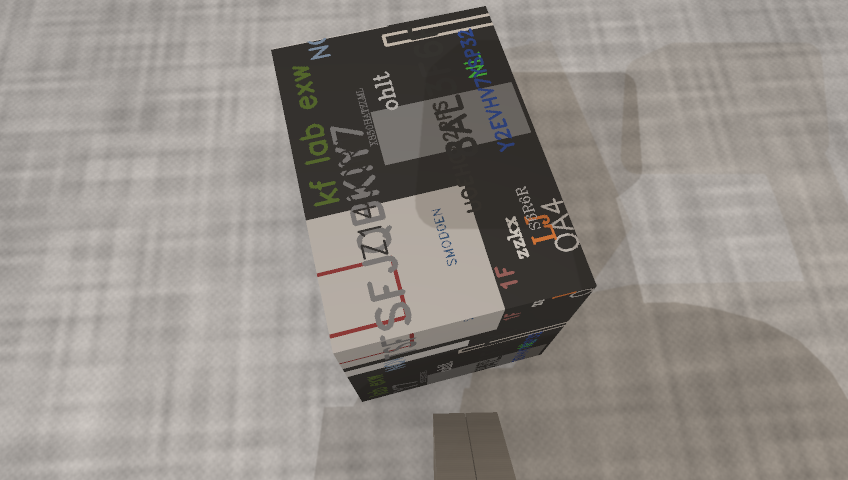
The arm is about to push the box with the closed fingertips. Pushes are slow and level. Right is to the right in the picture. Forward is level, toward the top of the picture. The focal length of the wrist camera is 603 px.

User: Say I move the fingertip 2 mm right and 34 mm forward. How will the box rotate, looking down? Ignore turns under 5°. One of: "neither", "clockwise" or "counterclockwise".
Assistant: counterclockwise

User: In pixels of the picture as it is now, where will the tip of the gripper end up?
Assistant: [468, 291]

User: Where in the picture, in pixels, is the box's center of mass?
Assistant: [419, 217]

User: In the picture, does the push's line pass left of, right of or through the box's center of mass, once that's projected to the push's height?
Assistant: Right of it
